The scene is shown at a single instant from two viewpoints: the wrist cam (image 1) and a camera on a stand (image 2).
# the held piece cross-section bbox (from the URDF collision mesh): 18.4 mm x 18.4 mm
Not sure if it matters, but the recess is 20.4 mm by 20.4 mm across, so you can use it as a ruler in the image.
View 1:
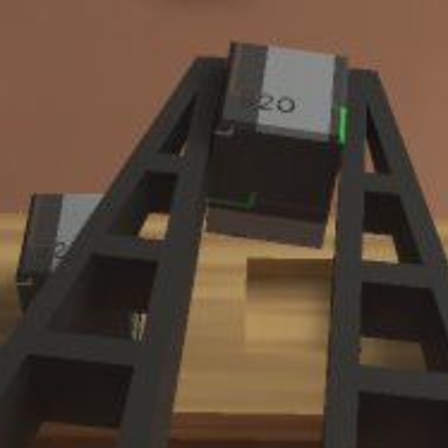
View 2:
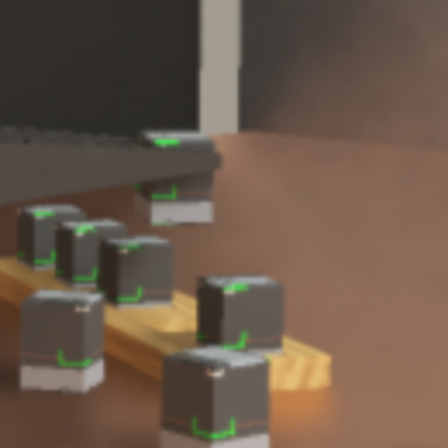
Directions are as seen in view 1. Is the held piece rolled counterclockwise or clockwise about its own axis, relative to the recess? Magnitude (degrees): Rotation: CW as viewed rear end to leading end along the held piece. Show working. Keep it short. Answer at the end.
Across its leading end, its midline runs from (217, 192) to (319, 206)
Matched to the recess, that would run from (217, 196) to (319, 202)
So it's rolled about 6° clockwise
Final answer: 6 degrees clockwise

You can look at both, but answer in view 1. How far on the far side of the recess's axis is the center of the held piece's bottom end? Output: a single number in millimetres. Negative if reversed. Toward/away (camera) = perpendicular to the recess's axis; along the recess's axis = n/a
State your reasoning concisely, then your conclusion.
View 1: leading end at (268, 199), recess at (301, 303)
View 2: leading end at (172, 219), recess at (183, 323)
Let g be the gap along the axis, d the offset away from view 1's camera, and s the offset to the right in view 1
s ≈ -6.7 mm
In view 1 it looks 16.0 mm out along the axis: 0.57 g + 0.82 d + 0.02 s = 16.0
In view 2 it looks 31.5 mm out along the axis: 0.98 g + 0.06 d - 0.18 s = 31.5
Solving: g = 31.0 mm, d = -1.9 mm
Final answer: -1.9

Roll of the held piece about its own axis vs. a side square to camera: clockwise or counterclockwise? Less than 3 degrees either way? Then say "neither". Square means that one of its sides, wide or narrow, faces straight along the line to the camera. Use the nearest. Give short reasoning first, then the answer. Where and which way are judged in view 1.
Across its leading end, its midline runs from (217, 192) to (319, 206)
Square to the camera, that would run from (217, 191) to (319, 207)
So it's rolled about 1° counterclockwise
Final answer: neither

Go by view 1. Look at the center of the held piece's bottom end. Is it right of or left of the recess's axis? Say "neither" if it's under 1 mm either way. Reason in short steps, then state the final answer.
Leading end at (268, 199), recess at (301, 303)
Gap along the axis ≈ 31.0 mm
Pushed straight in, it lands at (264, 310)
Its miss has a component of 37.0 px left
Scale that way ≈ 5.5 px/mm
Offset = 37.0 / 5.5 = 6.7 mm
Final answer: left

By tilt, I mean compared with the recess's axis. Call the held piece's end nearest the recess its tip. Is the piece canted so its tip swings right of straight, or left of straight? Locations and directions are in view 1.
Left

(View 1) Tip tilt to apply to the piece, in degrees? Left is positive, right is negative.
-4°

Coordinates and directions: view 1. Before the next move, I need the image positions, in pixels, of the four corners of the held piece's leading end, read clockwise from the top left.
(223, 154), (322, 168), (316, 247), (210, 232)

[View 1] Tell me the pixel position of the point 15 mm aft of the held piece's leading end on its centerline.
(277, 136)

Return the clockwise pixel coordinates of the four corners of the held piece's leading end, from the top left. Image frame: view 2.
(137, 213), (190, 212), (207, 224), (152, 225)

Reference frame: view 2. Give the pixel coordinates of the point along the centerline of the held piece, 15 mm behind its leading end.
(174, 170)

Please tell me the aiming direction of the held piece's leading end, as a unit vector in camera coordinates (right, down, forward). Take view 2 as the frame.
[-0.02, 0.96, 0.26]

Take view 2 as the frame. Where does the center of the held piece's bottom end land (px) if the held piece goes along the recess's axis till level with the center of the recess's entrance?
(170, 320)
